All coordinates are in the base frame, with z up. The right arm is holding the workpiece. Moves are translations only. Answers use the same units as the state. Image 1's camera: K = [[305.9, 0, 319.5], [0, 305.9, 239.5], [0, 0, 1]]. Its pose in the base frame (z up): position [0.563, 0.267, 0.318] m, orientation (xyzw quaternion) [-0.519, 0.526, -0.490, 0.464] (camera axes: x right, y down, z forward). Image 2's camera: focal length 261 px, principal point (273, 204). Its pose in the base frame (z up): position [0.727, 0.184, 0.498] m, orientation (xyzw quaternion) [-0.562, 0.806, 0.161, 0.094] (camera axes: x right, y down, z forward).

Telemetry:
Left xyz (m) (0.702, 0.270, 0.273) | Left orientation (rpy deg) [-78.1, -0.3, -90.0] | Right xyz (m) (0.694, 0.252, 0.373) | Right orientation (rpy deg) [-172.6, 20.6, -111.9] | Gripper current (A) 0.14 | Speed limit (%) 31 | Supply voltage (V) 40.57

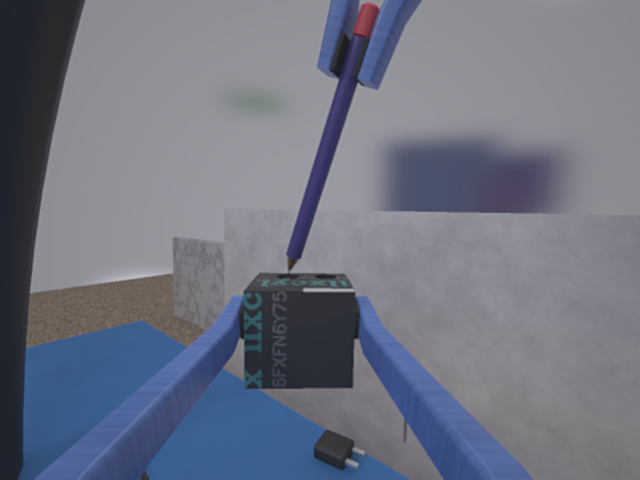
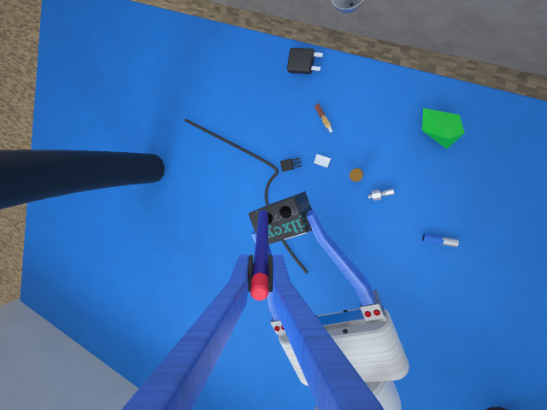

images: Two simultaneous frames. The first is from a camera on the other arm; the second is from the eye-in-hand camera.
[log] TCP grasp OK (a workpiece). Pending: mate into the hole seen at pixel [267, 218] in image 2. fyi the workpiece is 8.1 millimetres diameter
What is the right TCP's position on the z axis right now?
0.373
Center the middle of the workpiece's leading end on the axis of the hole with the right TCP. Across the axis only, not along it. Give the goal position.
(0.687, 0.251, 0.373)
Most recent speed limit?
31%
